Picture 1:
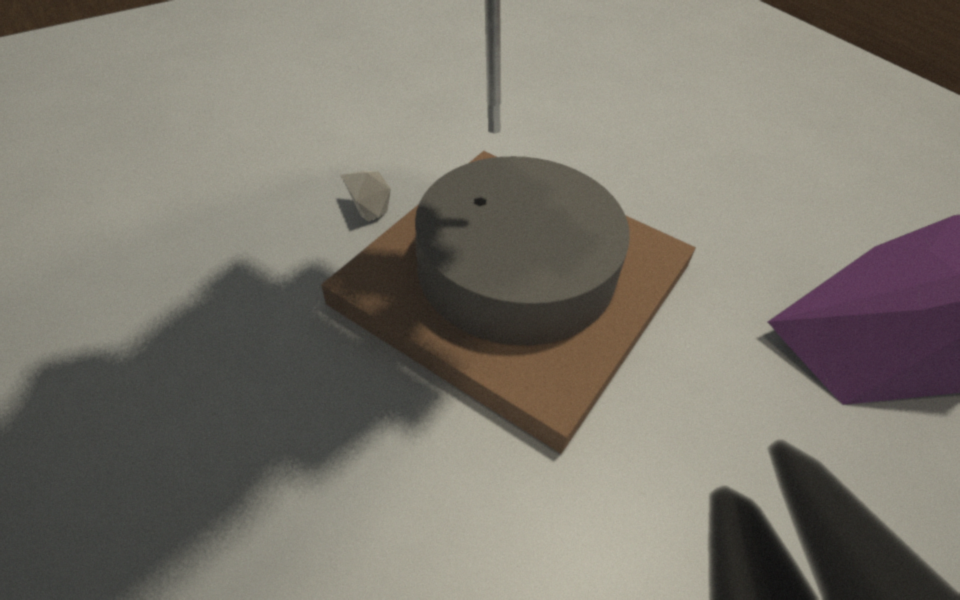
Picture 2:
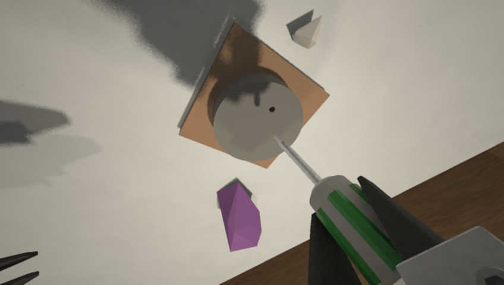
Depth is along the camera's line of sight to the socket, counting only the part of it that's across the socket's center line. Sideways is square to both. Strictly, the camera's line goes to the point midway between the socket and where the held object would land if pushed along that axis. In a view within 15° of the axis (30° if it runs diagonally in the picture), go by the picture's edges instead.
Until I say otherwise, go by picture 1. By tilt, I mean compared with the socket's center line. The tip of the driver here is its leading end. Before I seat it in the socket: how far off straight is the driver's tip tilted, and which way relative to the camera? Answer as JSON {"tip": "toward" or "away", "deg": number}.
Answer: {"tip": "toward", "deg": 10}
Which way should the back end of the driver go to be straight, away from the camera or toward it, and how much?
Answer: Toward the camera, 10 degrees.
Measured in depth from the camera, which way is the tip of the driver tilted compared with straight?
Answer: Toward the camera
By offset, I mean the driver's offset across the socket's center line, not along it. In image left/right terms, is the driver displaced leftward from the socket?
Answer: No
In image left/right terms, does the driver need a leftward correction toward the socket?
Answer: Yes
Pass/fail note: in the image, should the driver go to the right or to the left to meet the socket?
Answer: To the left
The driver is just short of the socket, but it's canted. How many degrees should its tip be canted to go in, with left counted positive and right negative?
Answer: +4°
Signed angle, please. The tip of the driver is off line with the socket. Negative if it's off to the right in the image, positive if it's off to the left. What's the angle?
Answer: -4°
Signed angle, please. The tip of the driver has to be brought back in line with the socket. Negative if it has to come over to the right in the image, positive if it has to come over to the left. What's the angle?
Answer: 4°
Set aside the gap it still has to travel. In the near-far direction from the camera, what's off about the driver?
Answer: It's too near the camera.
